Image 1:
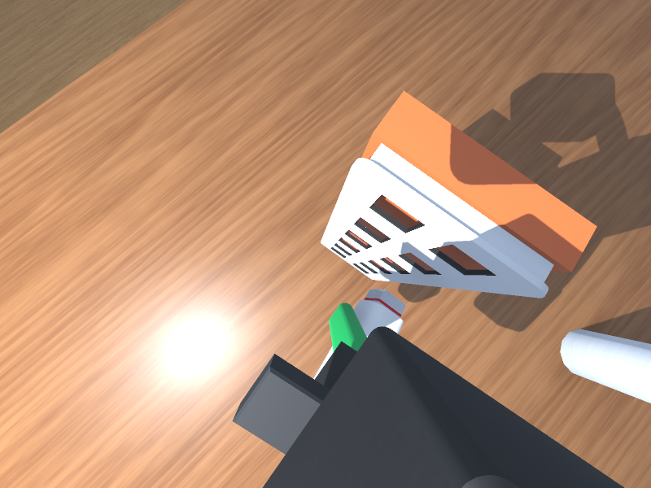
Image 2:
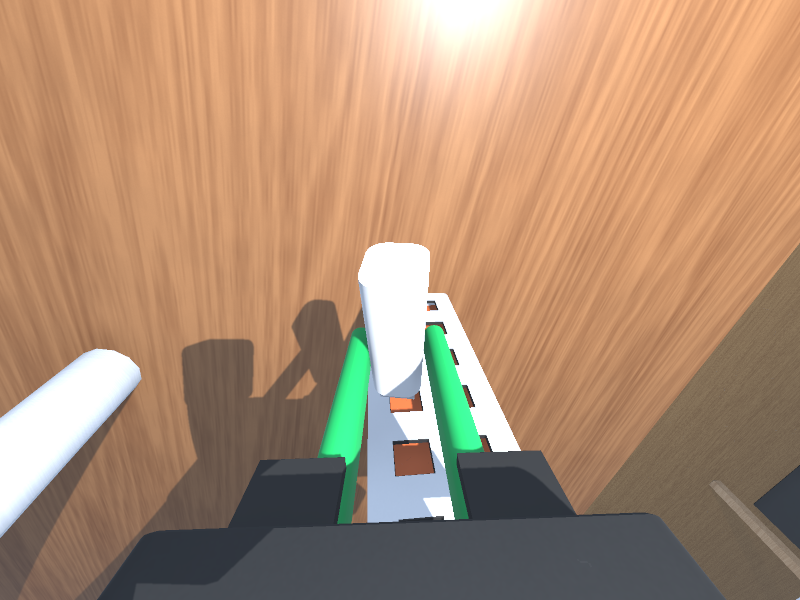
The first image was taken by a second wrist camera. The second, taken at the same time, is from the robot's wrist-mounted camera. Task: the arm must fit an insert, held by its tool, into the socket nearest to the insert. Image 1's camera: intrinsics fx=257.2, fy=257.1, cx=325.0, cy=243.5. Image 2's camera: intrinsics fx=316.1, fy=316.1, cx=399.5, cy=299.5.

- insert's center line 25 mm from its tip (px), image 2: (398, 350)
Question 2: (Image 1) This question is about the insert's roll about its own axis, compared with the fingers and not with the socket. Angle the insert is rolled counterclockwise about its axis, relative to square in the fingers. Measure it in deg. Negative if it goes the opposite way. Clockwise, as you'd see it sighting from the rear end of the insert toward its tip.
-7
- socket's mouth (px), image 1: (394, 266)
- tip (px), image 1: (387, 296)
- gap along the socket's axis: 19 mm
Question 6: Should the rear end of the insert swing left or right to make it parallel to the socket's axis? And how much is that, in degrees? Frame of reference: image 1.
5° left
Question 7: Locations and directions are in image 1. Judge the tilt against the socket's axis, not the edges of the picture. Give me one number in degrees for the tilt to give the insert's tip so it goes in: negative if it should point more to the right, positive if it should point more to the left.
-5°
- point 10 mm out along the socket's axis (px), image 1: (385, 279)
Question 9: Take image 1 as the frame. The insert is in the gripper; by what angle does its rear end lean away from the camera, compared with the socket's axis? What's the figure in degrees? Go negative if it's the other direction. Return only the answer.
-11
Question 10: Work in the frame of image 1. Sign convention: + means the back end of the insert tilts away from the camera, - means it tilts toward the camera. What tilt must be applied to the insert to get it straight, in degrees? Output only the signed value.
+11
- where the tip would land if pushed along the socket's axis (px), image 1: (404, 269)
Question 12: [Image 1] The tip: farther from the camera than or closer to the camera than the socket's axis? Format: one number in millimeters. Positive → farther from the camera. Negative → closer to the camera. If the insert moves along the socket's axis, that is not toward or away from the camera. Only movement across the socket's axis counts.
-7
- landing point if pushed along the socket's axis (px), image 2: (399, 411)
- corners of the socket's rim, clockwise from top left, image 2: (389, 389), (418, 387), (422, 410), (391, 412)
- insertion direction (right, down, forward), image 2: [0.00, 0.88, 0.47]
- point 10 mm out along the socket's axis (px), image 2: (405, 385)
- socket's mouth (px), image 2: (405, 399)
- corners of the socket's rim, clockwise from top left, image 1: (379, 258), (387, 257), (410, 273), (400, 273)
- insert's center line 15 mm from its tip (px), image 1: (375, 319)
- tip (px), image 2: (399, 384)
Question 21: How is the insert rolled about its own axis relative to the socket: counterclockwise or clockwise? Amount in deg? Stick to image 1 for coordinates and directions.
11° clockwise
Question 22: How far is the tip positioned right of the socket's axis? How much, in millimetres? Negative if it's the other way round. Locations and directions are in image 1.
6
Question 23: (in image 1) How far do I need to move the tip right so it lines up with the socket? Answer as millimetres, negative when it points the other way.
-6
